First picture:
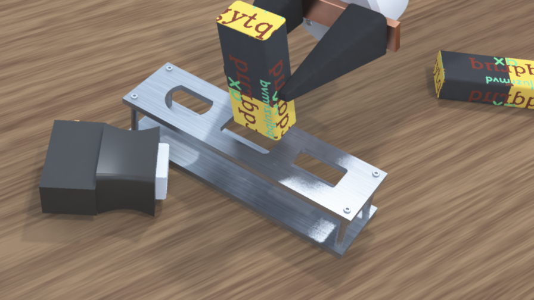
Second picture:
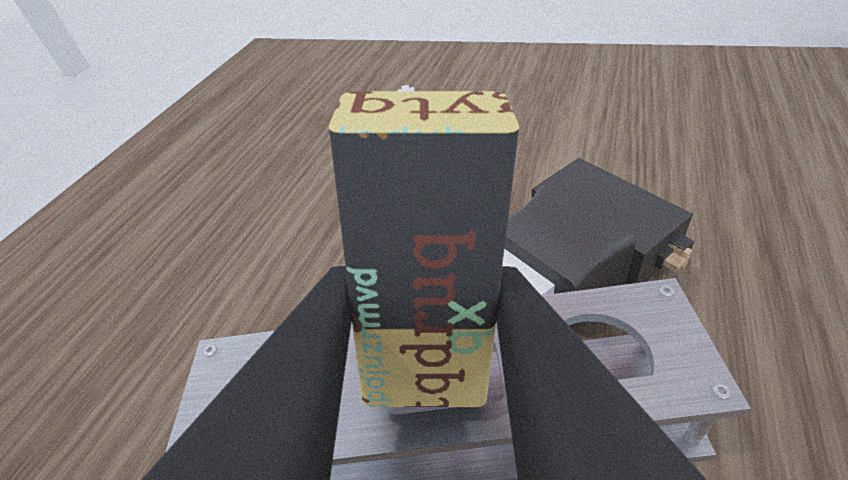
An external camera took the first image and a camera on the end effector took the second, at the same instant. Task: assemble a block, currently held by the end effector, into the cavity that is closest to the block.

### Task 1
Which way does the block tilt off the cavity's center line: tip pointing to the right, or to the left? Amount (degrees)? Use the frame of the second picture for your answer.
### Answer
8.5° left

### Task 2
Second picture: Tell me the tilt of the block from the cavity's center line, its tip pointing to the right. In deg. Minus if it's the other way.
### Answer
-8.5

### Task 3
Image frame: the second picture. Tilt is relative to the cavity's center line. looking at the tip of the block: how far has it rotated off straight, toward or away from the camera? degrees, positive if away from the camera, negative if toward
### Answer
-8.2°

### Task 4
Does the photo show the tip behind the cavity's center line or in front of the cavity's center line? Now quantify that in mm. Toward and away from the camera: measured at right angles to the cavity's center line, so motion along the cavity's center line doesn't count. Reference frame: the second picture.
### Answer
4.8 mm in front

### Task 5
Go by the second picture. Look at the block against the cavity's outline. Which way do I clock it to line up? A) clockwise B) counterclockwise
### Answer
B

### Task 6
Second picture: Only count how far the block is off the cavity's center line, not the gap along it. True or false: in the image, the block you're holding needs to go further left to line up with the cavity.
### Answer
False

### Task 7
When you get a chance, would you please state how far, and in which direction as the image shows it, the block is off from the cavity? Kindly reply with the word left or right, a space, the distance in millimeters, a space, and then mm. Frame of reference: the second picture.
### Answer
left 5.8 mm
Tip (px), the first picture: [264, 120]
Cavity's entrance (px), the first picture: [251, 132]
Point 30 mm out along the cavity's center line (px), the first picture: [256, 97]
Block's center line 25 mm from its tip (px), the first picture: [260, 91]
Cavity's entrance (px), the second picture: [443, 374]
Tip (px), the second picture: [424, 376]
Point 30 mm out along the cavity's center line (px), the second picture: [432, 318]
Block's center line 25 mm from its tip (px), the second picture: [424, 314]
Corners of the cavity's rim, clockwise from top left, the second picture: [385, 350], [494, 336], [507, 400], [386, 415]
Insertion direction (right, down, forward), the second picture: [0.12, 0.70, 0.70]
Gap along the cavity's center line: 9.8 mm
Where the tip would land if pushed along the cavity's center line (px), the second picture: [427, 392]
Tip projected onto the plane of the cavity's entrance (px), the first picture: [263, 131]
